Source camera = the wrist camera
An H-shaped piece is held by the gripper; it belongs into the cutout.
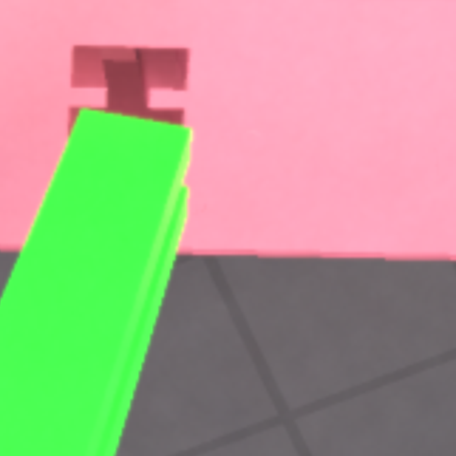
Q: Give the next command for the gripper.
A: Tilt the H-shaped piece's tail end 19° right and 3° closer to the camera, pivoting on its tip. Move the H-shaped piece 0.8 mm closer to the camera. Then push it straight in.
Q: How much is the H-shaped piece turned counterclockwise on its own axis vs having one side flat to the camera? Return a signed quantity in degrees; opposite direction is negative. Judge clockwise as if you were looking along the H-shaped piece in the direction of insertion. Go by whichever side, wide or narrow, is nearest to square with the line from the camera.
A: +14
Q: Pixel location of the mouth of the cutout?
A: x=127, y=99
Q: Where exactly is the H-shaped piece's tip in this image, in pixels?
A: x=135, y=158
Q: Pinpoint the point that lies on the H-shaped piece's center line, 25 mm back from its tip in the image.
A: x=35, y=438
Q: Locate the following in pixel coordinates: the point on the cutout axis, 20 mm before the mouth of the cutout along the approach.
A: x=161, y=268
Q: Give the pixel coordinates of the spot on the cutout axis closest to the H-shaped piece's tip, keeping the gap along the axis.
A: x=137, y=147
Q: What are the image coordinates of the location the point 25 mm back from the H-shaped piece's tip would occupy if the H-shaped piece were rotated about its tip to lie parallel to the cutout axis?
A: x=185, y=409
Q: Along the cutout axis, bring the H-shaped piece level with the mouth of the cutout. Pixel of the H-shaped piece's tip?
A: x=126, y=110
